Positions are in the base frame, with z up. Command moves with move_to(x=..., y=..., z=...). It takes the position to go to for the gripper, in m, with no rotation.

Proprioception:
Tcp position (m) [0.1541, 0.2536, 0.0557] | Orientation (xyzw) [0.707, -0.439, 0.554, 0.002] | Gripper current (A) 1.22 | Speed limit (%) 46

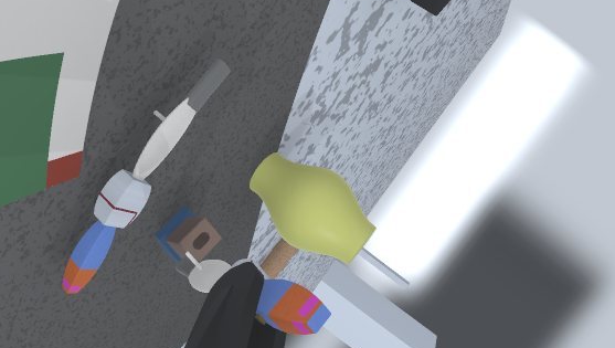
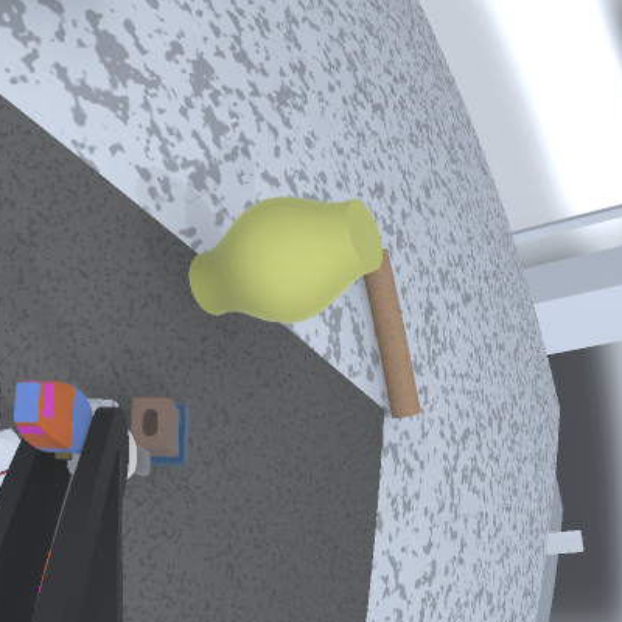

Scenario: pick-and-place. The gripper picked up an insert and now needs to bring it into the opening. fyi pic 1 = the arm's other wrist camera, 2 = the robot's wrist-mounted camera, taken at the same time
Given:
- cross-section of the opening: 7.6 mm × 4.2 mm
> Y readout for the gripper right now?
0.2536

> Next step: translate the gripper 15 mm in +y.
move_to(x=0.1541, y=0.2686, z=0.0557)
